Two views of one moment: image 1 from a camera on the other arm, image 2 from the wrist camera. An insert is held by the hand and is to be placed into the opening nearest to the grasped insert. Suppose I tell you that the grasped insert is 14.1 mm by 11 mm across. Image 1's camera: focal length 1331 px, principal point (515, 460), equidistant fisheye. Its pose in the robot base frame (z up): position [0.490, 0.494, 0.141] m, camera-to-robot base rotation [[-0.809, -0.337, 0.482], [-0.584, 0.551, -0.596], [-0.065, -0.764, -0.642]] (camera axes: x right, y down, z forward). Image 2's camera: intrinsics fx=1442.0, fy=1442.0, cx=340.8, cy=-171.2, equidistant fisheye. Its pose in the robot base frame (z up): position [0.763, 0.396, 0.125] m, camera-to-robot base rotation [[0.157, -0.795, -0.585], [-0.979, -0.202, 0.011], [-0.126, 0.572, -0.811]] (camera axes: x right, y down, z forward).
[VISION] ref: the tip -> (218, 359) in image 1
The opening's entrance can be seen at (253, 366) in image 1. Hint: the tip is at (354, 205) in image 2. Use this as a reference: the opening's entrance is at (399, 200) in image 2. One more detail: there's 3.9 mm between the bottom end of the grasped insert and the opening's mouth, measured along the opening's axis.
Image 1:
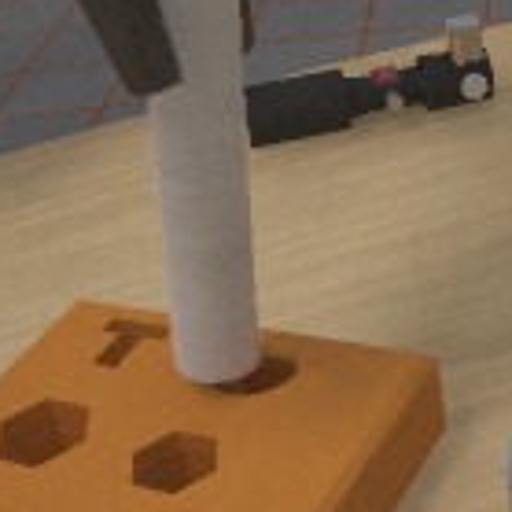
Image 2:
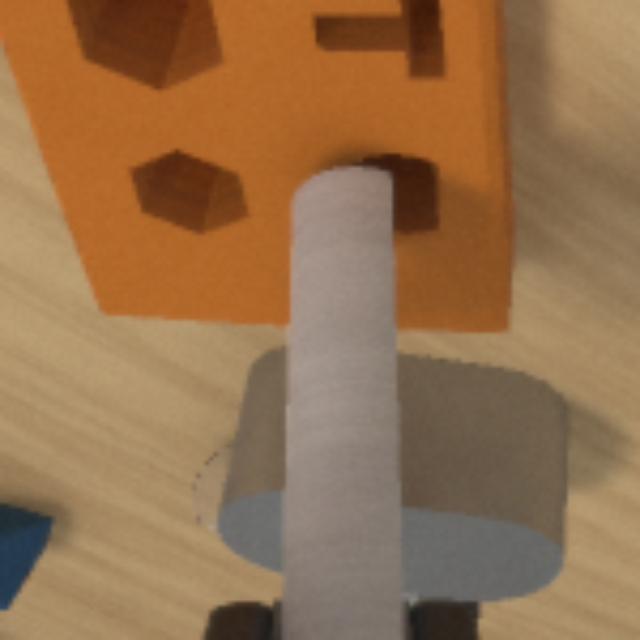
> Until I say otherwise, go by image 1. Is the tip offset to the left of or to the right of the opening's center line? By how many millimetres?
5 mm left
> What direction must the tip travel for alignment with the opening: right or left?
Right
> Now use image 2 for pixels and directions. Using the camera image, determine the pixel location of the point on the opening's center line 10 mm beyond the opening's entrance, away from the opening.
(391, 267)
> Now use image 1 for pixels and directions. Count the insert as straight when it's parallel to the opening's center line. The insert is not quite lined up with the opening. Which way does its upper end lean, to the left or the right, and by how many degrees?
To the right, 7°
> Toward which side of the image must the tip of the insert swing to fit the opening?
Right
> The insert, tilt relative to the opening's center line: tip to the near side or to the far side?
Near side
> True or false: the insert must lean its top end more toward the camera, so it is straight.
True
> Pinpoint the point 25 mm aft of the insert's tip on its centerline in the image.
(205, 219)
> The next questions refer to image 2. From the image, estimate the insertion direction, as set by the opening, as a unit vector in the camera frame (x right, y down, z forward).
[0.13, -0.57, 0.81]
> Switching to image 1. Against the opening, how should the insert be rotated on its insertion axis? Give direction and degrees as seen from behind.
Anticlockwise 7°
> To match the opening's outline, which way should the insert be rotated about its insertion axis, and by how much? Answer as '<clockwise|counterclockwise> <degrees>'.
counterclockwise 7
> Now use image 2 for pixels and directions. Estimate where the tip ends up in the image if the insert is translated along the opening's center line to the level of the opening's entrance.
(358, 180)
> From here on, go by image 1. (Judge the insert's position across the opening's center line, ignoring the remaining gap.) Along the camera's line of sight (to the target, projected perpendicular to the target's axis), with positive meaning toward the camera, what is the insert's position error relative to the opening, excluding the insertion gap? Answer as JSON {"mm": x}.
{"mm": 1}
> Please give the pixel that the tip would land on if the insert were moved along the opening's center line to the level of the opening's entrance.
(222, 378)
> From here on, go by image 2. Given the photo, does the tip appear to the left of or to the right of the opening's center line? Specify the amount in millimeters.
5 mm left
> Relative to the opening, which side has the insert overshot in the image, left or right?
Left
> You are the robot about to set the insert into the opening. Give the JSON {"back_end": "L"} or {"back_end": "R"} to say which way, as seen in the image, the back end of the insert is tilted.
{"back_end": "R"}
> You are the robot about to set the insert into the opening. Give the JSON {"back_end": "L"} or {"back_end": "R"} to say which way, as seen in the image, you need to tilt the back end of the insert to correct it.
{"back_end": "L"}
